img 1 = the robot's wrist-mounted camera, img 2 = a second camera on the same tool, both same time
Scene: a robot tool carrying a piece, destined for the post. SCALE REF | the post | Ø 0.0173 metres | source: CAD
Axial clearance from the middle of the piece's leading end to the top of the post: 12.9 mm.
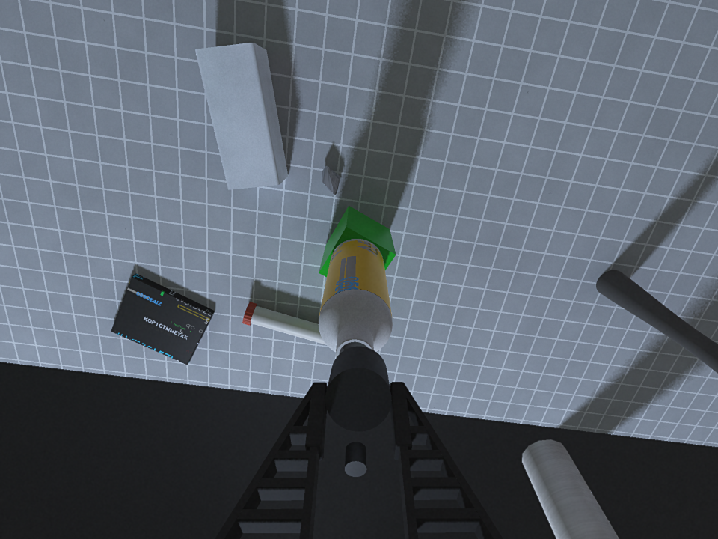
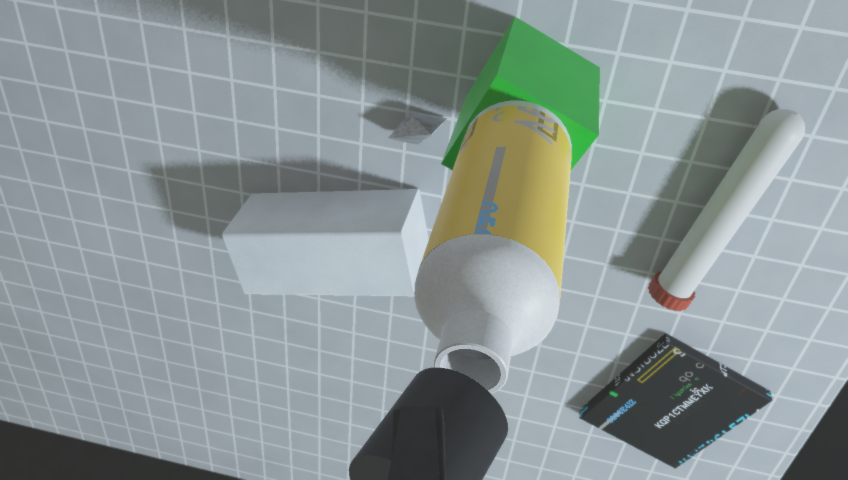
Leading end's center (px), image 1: (359, 373)
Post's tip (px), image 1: (354, 355)
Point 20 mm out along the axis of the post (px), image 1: (354, 385)
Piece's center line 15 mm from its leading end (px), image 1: (358, 388)
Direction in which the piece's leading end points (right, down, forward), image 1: [0.01, -0.10, 1.00]
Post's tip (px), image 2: (470, 371)
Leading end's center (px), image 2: (459, 408)
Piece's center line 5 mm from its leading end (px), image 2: (448, 424)
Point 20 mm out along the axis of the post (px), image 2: (455, 440)
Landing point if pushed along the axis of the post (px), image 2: (468, 364)
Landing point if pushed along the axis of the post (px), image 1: (359, 354)
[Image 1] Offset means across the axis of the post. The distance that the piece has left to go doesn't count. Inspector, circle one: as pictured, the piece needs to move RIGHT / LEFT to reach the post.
Left
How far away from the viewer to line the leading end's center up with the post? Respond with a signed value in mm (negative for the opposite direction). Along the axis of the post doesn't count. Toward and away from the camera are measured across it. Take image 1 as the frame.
+0.4
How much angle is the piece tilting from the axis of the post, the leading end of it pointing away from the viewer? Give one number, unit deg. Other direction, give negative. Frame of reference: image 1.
+17.7
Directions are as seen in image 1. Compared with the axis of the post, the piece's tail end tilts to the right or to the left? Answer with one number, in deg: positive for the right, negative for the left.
-0.7
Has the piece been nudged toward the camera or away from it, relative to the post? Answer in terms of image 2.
Toward it
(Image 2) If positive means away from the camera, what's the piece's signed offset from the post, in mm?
-1.9 mm
